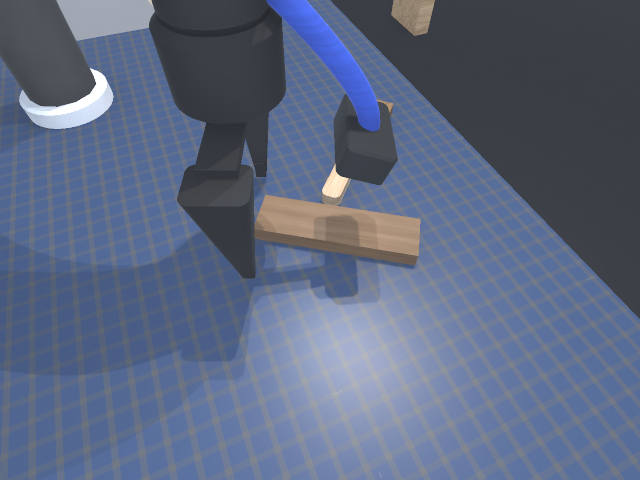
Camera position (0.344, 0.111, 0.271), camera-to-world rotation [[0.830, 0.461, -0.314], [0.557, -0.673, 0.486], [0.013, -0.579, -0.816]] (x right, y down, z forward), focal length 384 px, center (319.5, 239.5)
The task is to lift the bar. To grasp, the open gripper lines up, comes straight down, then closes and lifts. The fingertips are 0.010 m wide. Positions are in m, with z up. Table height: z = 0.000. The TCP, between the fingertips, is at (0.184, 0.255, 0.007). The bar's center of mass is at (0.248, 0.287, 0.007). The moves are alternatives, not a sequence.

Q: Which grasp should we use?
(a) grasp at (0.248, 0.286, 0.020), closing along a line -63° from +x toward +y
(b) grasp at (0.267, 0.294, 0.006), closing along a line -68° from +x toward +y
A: (b)

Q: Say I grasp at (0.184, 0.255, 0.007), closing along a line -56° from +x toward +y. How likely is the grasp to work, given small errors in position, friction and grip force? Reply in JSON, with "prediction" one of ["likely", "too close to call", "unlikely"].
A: {"prediction": "too close to call"}

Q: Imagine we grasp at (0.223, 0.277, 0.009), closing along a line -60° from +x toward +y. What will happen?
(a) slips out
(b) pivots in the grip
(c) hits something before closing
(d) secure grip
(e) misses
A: d

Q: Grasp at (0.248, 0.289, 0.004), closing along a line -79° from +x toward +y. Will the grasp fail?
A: No.

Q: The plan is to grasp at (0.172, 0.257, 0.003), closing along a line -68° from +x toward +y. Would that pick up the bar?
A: No

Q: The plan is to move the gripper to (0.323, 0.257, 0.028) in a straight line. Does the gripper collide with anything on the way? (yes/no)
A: no
